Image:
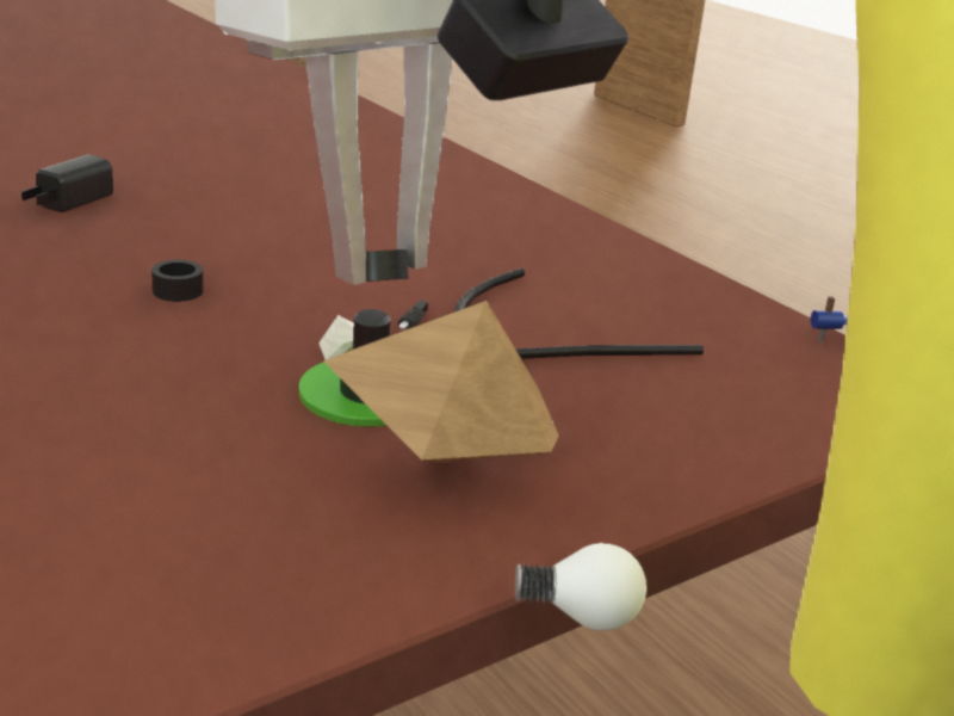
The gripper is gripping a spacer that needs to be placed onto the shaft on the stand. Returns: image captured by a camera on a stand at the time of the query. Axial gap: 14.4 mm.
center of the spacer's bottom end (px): (379, 280)
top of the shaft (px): (372, 314)
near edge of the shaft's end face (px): (372, 320)
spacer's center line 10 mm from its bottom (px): (377, 259)
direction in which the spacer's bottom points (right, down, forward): [0.07, 1.00, 0.06]
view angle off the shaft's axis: 65.2 degrees
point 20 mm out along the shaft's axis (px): (374, 276)
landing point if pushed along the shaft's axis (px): (377, 307)
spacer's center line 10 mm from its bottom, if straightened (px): (380, 261)
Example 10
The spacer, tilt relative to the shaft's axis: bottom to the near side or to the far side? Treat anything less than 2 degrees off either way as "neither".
near side
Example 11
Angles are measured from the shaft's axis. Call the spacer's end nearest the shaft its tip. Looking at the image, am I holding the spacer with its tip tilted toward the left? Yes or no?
No
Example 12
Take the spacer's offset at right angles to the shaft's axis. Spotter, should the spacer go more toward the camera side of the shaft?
Yes
